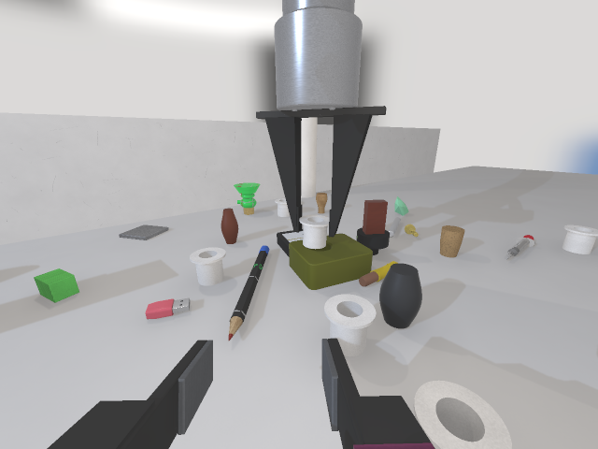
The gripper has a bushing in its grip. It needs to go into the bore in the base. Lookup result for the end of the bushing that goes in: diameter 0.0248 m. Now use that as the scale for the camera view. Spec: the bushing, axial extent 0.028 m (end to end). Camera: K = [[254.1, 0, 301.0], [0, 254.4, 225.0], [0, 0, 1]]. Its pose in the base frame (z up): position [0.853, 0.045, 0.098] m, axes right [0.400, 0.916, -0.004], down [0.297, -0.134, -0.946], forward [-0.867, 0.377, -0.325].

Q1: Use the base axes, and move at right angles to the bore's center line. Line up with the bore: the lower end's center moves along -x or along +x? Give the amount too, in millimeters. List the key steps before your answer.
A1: Move right ≈ 5.5 mm, along [0.46, 0.89, 0.00]
Move farther from the camera ≈ -2.1 mm, along [-0.89, 0.46, 0.00]
x: 5.5 × 0.46 + -2.1 × -0.89 = 4.4 mm
So: +x, 4.4 mm
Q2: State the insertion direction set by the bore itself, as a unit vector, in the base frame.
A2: [0.00, 0.00, -1.00]
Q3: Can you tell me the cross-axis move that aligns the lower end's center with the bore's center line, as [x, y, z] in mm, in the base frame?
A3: [4.3, 3.9, 0.0]
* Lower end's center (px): x=314, y=244
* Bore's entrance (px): x=319, y=245
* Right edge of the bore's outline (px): x=331, y=245
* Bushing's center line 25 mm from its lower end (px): x=315, y=221
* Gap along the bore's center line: 0.7 mm
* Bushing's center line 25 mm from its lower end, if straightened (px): x=314, y=221
